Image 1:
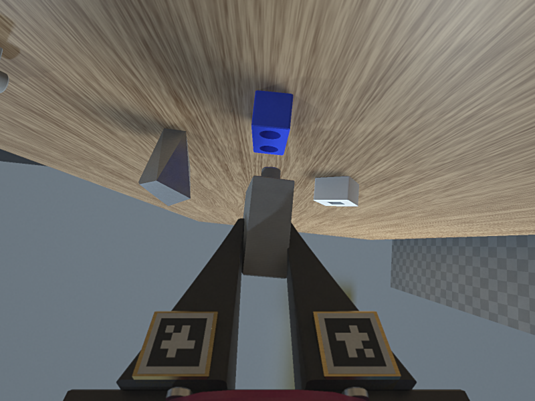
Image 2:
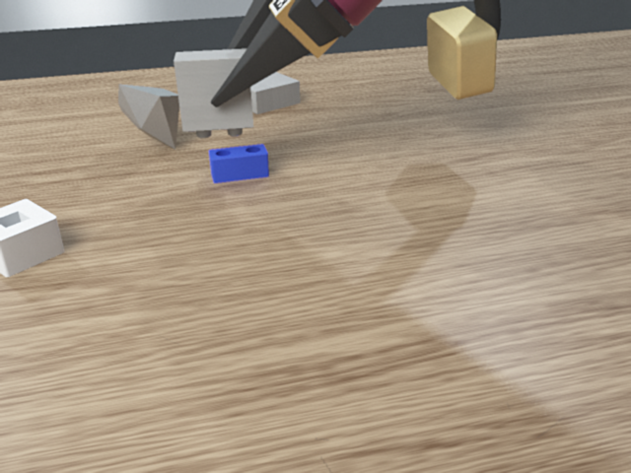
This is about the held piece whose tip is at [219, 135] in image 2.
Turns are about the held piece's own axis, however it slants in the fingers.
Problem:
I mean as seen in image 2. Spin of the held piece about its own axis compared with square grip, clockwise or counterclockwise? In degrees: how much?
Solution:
7 degrees clockwise

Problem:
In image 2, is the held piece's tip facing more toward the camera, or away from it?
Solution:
Away

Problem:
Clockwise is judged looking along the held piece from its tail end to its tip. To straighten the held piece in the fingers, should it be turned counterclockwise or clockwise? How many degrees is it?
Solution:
7 degrees counterclockwise

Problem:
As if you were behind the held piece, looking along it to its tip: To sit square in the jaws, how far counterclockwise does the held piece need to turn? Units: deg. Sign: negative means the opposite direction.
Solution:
7

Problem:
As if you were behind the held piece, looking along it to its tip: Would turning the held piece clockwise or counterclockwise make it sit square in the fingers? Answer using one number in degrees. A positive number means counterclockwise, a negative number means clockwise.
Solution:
7
